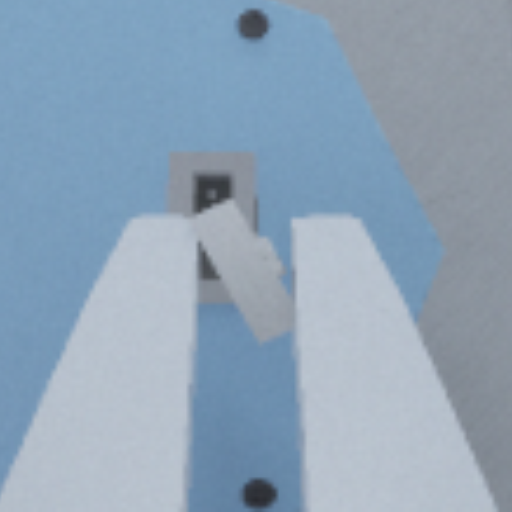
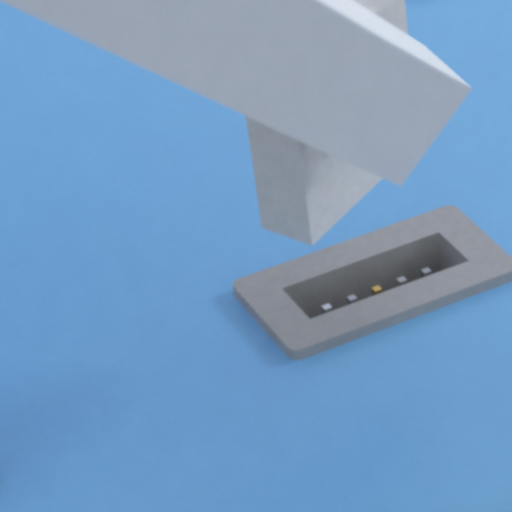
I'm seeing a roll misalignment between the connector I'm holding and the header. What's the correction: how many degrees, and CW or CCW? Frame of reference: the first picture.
27° CW
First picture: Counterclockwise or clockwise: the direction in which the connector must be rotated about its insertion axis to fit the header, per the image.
clockwise
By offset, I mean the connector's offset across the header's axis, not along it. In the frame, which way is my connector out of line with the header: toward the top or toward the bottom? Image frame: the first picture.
bottom
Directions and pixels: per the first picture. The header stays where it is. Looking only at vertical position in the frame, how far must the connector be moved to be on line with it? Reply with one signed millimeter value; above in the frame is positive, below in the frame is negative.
+4.8 mm
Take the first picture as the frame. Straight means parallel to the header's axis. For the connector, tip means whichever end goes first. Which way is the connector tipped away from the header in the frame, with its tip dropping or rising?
rising
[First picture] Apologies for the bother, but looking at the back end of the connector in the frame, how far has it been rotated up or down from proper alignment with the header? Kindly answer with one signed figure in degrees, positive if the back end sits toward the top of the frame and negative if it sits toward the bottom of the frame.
-3°
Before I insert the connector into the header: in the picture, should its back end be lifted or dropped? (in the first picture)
Lifted
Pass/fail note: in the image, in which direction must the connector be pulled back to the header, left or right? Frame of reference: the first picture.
Left
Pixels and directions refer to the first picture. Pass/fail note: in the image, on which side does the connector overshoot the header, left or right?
Right
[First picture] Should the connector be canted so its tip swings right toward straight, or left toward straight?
Right
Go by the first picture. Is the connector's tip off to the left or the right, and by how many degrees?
The left, 2°
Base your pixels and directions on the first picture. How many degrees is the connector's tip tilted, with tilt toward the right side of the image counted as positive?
-2°
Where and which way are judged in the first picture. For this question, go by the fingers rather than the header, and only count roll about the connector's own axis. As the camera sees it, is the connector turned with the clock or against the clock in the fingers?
against
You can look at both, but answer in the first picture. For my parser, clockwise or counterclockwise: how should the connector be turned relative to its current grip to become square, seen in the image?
clockwise
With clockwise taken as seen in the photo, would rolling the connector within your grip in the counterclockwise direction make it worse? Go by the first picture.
Yes
